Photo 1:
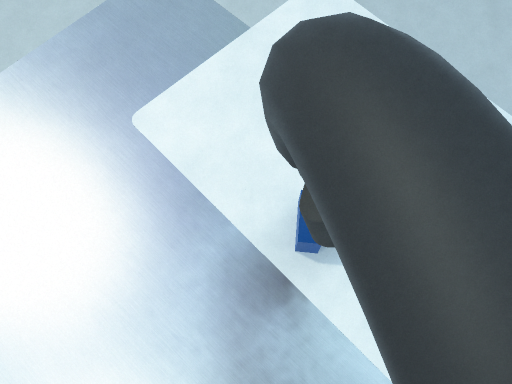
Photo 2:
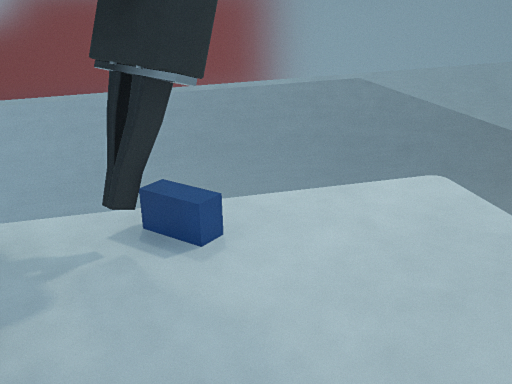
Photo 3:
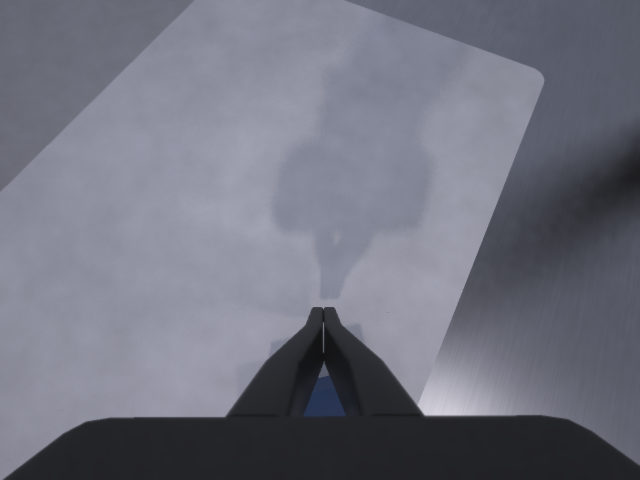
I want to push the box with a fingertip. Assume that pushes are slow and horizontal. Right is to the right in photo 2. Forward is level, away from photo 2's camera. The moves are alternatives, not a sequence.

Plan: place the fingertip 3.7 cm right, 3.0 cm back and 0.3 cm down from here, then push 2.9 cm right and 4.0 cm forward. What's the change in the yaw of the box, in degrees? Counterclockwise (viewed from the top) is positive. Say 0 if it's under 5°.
34

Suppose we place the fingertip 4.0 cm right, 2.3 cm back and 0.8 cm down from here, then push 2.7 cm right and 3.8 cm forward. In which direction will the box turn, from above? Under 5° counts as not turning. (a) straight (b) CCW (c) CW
b

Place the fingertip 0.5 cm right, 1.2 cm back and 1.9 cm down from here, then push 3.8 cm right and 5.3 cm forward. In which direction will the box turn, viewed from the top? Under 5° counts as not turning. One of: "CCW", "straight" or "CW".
CW

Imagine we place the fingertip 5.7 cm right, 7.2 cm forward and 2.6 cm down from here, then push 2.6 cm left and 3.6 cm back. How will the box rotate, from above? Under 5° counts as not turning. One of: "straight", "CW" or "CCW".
CCW

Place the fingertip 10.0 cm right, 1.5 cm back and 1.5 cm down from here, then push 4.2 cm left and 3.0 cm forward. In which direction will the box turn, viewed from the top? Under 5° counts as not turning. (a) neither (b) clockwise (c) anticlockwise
a

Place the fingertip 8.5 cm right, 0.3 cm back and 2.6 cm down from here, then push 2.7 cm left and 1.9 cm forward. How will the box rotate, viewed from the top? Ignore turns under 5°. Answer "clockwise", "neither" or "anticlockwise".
neither

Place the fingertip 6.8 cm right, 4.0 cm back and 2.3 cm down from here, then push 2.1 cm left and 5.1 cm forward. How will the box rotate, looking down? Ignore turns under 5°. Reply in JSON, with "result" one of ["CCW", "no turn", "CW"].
{"result": "CCW"}

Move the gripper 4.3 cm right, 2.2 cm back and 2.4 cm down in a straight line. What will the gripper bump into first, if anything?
Nothing

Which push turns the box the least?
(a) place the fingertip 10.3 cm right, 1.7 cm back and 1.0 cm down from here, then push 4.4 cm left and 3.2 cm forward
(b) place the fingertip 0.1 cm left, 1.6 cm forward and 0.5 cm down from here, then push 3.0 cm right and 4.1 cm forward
(a)

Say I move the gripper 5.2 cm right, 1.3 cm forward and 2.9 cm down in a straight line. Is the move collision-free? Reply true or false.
false
